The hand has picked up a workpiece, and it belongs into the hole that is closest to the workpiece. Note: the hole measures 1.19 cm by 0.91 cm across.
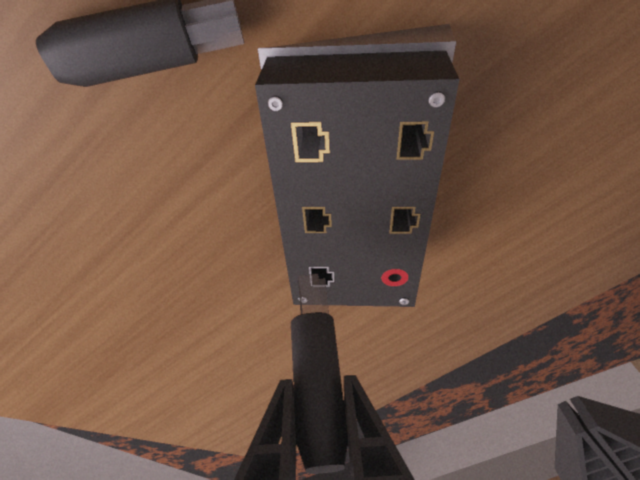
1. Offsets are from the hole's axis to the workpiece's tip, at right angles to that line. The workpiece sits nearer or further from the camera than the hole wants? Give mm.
Further, 3.2 mm.
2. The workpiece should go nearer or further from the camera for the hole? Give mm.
Nearer, 3.2 mm.
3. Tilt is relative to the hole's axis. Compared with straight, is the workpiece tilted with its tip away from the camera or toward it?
It's tilted with its tip toward the camera.
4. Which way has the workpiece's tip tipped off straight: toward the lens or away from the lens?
Toward the lens, by 6.4°.
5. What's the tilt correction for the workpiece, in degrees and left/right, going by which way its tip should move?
9.3° right
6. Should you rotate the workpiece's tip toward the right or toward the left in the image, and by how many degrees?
Toward the right, 9.3°
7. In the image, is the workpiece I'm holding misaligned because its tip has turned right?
No
